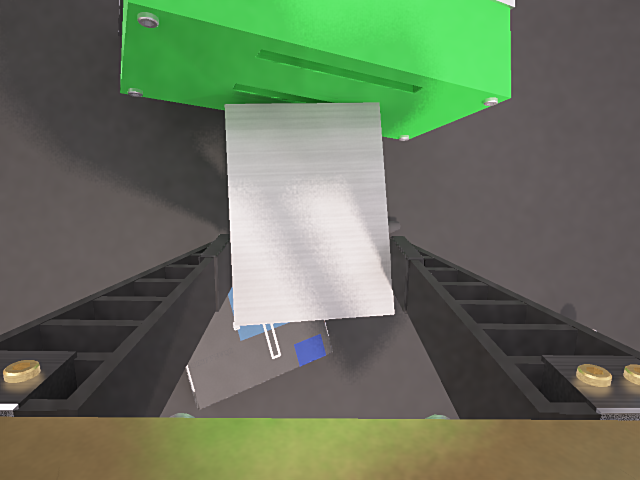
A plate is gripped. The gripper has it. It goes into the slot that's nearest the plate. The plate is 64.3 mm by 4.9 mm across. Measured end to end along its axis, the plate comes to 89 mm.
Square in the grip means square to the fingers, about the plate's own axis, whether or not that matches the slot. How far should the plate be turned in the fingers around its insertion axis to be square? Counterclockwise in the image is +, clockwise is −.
6°

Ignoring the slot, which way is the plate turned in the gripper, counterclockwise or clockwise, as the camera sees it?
It's turned clockwise in the gripper.

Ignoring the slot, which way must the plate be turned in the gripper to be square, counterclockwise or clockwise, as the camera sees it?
It must be turned counterclockwise in the gripper.

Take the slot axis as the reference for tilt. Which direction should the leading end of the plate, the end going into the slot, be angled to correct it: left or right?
right

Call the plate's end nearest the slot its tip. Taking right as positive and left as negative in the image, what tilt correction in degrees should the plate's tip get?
4°

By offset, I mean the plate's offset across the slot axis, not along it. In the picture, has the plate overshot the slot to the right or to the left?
It has overshot to the left.

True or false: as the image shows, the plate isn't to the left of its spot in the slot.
False

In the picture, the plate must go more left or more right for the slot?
More right

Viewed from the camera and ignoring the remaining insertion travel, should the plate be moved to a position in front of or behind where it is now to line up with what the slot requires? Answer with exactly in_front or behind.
behind

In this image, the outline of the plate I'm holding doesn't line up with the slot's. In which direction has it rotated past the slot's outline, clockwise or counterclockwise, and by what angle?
Counterclockwise, 19°.

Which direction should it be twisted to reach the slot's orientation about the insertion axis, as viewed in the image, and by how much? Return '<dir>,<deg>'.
clockwise,19

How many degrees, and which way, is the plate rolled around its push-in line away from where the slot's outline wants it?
19° counterclockwise.
